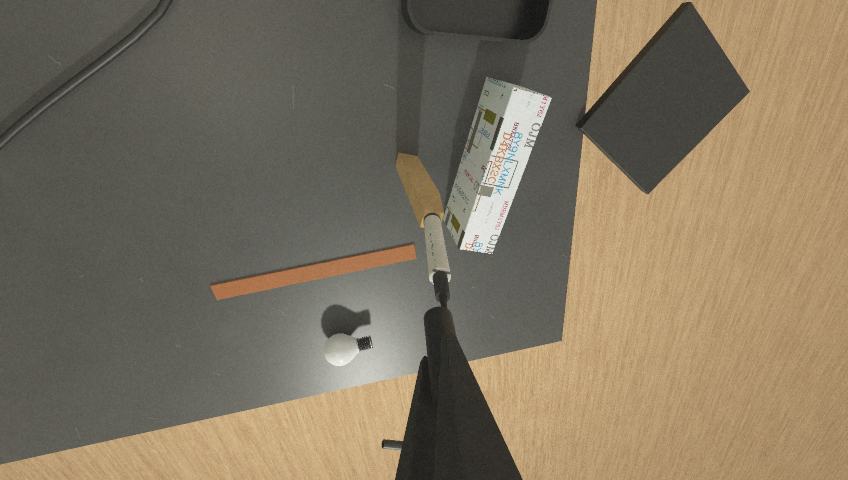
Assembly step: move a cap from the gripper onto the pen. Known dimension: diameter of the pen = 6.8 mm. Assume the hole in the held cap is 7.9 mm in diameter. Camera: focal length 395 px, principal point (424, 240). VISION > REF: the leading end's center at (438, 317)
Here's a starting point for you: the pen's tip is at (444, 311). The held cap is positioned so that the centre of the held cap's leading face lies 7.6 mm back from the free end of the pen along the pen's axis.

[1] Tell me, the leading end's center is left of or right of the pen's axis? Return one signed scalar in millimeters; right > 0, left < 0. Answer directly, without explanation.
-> -3
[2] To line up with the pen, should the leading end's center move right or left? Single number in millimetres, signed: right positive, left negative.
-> 3
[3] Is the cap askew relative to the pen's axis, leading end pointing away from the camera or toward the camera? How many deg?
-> 2° toward
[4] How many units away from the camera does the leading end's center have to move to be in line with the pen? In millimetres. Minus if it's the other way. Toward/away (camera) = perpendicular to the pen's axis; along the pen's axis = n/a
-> 3
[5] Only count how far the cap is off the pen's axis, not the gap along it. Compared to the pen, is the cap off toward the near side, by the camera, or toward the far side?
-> Toward the near side, 3 mm.
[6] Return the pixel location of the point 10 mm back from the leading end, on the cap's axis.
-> (440, 336)
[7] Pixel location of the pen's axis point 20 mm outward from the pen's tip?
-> (449, 346)
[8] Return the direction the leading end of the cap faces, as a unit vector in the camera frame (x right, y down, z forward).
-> [-0.07, -0.48, 0.87]
